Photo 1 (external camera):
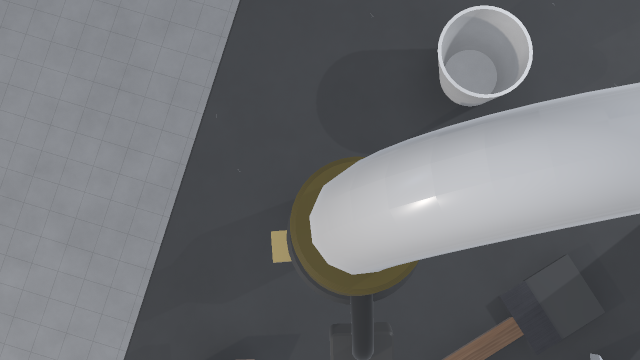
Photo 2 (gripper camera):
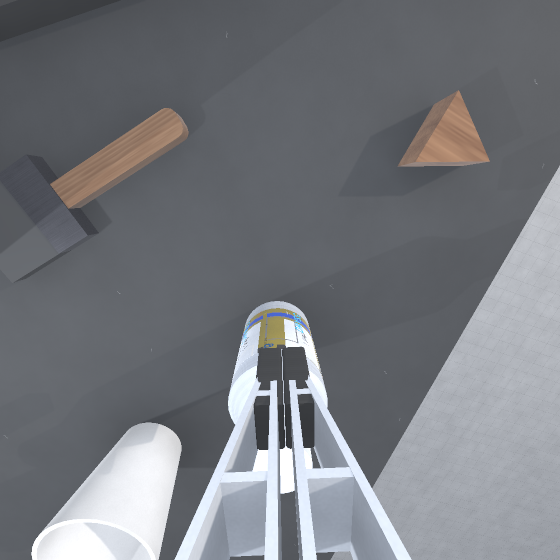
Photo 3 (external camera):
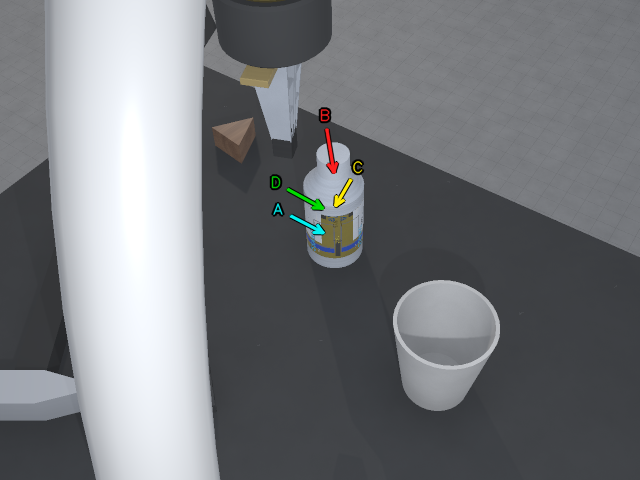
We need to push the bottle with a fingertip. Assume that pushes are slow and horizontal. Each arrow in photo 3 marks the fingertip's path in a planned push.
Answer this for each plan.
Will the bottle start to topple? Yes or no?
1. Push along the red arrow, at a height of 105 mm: Yes
